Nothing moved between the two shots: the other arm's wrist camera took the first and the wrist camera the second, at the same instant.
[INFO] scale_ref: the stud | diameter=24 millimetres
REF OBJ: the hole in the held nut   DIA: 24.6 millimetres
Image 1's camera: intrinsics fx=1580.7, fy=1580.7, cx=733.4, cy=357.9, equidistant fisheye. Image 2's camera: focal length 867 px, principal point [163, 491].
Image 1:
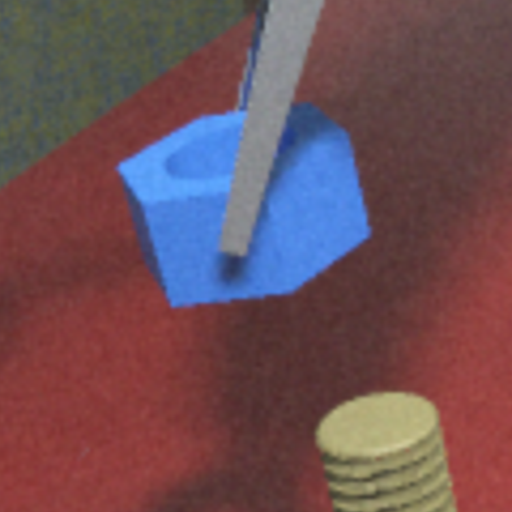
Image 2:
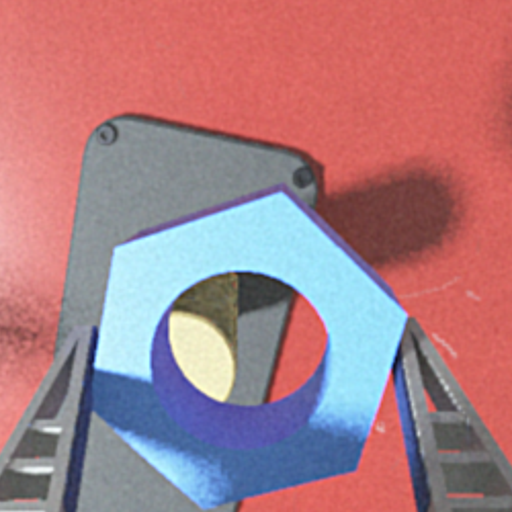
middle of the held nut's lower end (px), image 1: [255, 250]
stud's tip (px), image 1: [376, 420]
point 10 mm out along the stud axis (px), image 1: [367, 372]
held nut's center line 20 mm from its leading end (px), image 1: [230, 151]
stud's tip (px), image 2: [178, 370]
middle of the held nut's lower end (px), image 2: [247, 329]
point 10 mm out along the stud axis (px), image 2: [174, 387]
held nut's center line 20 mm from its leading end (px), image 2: [240, 362]
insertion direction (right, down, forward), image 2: [0.08, -0.43, 0.90]
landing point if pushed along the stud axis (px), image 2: [246, 284]
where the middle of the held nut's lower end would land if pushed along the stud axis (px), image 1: [287, 404]
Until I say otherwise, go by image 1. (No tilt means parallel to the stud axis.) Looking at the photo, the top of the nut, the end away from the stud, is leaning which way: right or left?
left
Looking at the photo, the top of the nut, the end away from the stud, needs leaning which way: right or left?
right
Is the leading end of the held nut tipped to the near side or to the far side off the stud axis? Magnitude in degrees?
far side, 3 deg
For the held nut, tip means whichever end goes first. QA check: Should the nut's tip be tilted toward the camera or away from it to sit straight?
The tip should be tilted 3° toward the camera.
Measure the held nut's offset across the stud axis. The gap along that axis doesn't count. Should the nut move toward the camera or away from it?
toward
